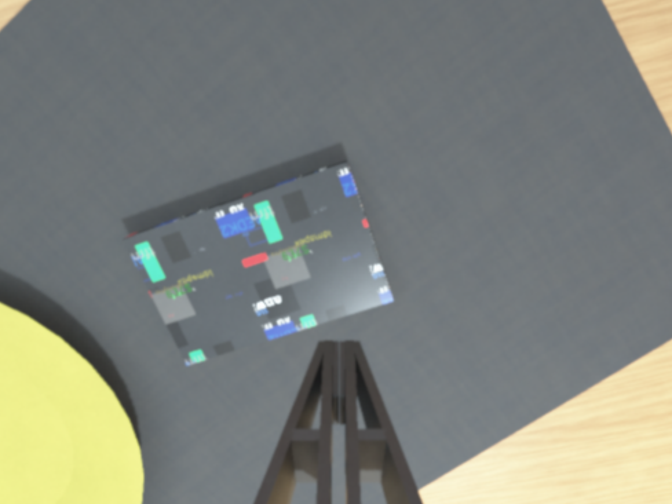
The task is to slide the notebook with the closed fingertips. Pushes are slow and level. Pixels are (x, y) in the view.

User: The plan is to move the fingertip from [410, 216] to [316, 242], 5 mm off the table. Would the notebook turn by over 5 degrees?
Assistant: No.
